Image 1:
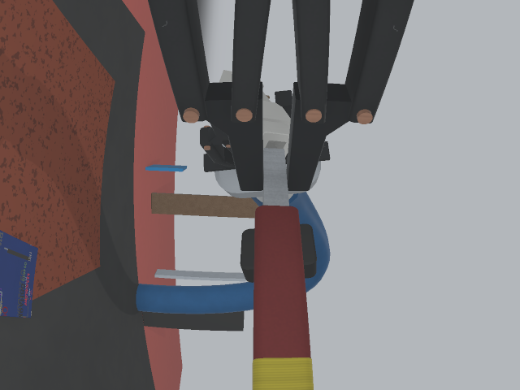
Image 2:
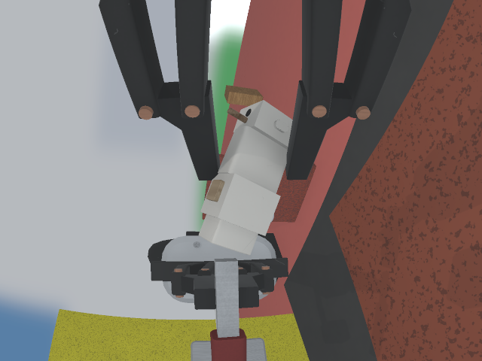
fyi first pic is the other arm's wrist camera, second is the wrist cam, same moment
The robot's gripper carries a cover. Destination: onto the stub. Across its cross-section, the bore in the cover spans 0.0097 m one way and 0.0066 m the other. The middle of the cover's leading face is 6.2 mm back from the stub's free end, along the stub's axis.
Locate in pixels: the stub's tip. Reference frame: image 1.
(273, 153)
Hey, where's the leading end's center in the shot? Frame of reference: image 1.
(274, 146)
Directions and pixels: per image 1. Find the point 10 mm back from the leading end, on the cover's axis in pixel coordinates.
(266, 133)
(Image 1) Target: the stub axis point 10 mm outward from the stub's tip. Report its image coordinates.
(272, 139)
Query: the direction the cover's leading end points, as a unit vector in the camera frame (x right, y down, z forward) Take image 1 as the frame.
[0.38, 0.73, -0.57]
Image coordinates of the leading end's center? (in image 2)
(223, 245)
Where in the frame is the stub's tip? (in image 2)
(225, 259)
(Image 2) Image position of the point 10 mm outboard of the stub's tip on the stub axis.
(225, 235)
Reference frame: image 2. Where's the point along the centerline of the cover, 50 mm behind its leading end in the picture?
(265, 133)
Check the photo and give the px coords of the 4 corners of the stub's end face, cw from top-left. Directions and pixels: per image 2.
(214, 258), (235, 258), (238, 261), (215, 261)
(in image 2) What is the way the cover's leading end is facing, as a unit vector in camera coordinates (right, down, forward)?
[-0.35, 0.92, -0.19]
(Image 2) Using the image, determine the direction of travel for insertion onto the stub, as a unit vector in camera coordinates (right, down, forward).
[0.01, 1.00, -0.08]
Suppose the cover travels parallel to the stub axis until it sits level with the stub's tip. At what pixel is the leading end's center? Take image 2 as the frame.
(223, 260)
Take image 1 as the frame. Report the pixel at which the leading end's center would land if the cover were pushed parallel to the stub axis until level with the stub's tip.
(275, 155)
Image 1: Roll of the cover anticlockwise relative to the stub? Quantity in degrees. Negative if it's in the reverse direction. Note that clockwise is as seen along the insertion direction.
+19.8
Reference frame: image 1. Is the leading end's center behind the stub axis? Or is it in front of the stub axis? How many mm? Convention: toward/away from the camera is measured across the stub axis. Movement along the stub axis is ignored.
behind, 1 mm
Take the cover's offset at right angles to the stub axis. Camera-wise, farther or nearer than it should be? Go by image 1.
Farther
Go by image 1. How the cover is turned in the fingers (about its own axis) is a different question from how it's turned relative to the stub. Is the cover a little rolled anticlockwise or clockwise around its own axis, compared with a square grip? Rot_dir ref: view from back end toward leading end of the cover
anticlockwise
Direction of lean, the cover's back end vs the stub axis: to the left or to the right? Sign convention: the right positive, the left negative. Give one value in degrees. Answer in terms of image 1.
-21.3
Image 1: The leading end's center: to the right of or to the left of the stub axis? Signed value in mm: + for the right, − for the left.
+1
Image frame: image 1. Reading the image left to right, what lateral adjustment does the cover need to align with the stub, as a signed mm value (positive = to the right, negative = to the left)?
-1 mm
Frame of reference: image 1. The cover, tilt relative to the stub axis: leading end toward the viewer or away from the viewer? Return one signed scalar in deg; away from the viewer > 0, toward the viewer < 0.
+5.4
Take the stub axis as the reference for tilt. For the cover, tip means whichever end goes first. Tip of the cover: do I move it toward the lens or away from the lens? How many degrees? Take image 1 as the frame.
Toward the lens, 5.4°
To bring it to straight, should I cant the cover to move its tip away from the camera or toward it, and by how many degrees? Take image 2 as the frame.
Tip away from the camera, 5.1°
